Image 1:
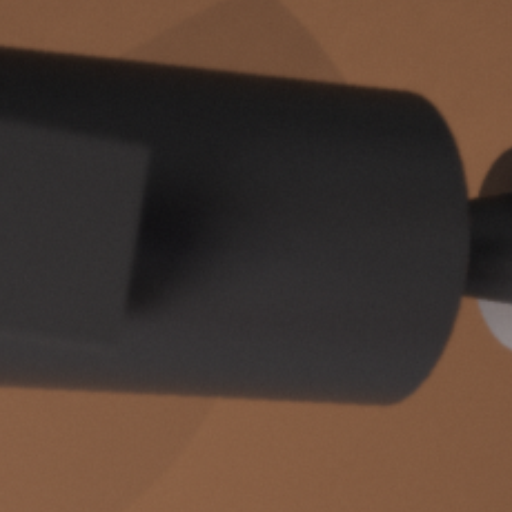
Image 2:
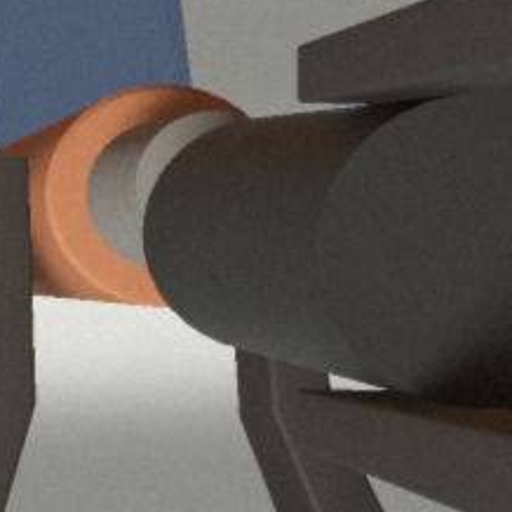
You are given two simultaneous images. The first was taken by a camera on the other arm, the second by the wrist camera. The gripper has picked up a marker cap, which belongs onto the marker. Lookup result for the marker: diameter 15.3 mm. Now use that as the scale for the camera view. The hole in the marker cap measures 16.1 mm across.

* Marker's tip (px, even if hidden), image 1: (375, 248)
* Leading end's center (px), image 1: (389, 248)
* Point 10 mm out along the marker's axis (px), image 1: (226, 248)
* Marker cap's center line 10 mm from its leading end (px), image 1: (234, 236)
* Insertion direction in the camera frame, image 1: [0.99, 0.00, 0.16]
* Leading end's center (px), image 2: (263, 234)
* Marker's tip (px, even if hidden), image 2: (258, 178)
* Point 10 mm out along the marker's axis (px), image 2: (308, 170)
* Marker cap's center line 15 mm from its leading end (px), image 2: (361, 242)
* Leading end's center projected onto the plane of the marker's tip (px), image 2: (258, 234)
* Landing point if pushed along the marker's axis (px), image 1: (405, 248)
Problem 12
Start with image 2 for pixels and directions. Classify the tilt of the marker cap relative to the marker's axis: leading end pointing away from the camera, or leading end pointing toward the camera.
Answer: Toward
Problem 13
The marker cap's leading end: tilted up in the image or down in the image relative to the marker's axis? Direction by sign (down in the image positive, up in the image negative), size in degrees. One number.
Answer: -4
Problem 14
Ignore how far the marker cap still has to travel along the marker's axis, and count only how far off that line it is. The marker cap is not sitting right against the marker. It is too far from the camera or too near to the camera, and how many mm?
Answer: Too near to the camera, by 0.7 mm.
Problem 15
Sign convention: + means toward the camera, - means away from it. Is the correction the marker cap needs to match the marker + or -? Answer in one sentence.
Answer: The correction is -.
